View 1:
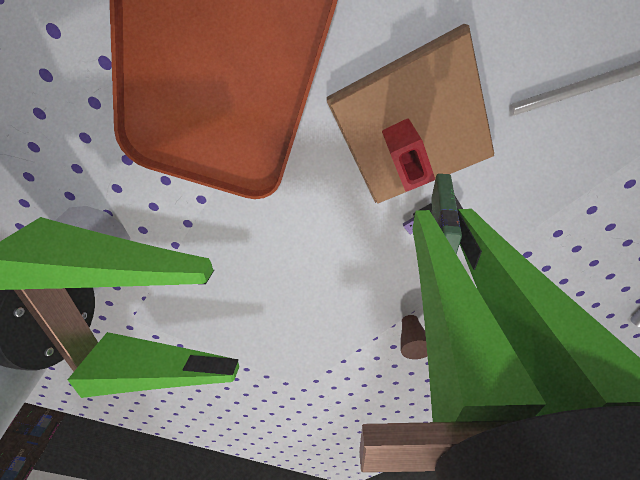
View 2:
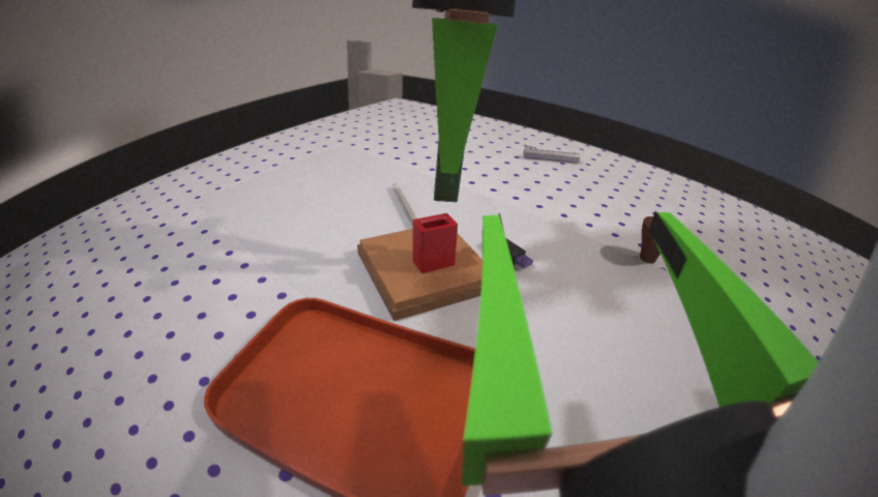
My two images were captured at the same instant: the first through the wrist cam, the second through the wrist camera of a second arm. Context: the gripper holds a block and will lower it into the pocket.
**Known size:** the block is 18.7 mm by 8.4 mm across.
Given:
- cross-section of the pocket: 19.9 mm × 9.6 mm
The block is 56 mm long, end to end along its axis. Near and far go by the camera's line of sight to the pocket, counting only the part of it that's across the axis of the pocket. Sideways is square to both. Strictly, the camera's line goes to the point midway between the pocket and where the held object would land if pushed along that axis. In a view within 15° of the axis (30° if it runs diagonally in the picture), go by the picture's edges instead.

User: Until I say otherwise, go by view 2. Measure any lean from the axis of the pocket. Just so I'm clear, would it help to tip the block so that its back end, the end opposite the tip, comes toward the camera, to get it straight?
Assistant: No

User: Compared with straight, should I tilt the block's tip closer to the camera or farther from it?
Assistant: Closer to the camera.

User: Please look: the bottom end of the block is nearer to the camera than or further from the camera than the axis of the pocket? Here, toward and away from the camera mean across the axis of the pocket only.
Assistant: further

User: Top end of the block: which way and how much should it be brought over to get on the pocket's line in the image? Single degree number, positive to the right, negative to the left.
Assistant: -2°

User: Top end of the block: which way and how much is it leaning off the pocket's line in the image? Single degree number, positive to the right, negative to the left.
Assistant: 2°

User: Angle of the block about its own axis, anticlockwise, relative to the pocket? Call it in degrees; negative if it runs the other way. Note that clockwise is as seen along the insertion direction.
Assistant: -25

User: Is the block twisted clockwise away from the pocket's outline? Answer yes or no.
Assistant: Yes
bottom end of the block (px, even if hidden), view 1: (440,187)
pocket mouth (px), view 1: (413,167)
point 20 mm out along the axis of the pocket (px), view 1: (420,182)
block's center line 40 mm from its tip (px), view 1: (446,228)
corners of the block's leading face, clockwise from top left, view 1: (437,173), (450,174), (444,200), (431,199)
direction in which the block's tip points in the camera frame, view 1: [0.21, -0.64, 0.74]
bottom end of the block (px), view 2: (445,198)
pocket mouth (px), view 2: (435,222)
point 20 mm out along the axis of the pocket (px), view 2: (436,198)
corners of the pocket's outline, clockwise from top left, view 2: (420,221), (444,216), (449,222), (425,227)
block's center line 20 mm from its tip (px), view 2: (447,177)
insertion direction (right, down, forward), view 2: [-0.04, 0.83, 0.56]
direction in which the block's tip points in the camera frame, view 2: [-0.08, 0.70, 0.71]
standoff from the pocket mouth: 13 mm
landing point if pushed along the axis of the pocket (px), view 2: (444,212)
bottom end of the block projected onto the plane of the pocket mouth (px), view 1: (435,177)

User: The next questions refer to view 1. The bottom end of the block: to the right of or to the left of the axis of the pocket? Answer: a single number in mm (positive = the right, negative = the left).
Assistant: 8
